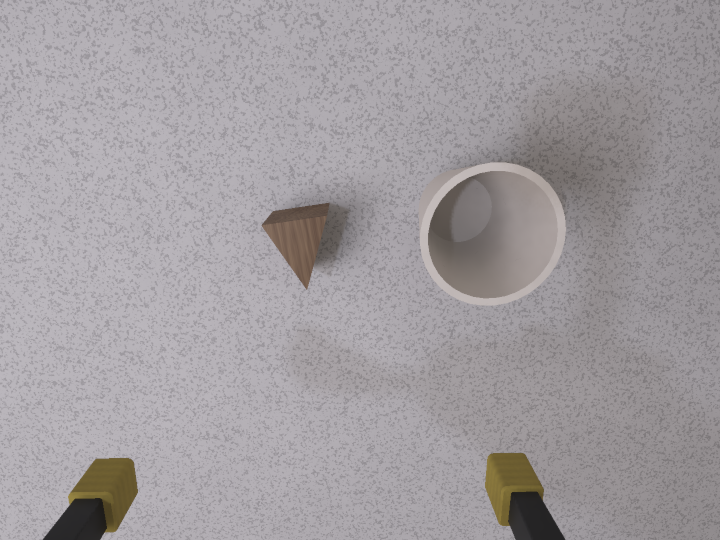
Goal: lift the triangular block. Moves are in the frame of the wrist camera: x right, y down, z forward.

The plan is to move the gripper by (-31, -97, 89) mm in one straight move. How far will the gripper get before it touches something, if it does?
All the way

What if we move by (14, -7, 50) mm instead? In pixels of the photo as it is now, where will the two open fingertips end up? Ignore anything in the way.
(230, 404) and (488, 401)

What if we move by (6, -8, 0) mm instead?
(158, 448) and (507, 444)

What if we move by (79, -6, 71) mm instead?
(397, 394) and (630, 392)

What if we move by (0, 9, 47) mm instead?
(191, 448) and (455, 445)

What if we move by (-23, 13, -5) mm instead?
(43, 533) and (407, 527)

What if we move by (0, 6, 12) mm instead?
(154, 479) and (475, 475)

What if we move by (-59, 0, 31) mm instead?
(3, 439) and (292, 435)
